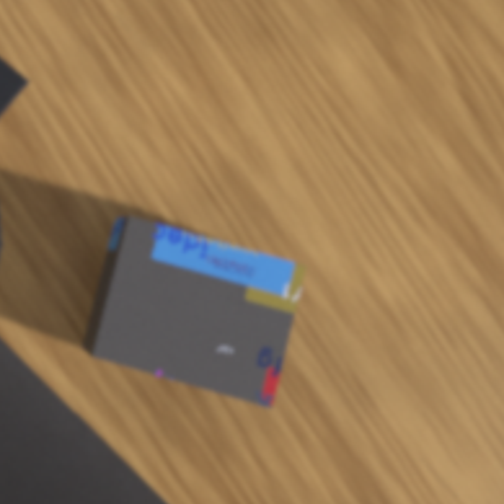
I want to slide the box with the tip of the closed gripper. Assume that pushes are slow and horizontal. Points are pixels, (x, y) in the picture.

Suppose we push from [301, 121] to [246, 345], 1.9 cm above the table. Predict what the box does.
It slides, and turns clockwise by about 45° (seen from above).
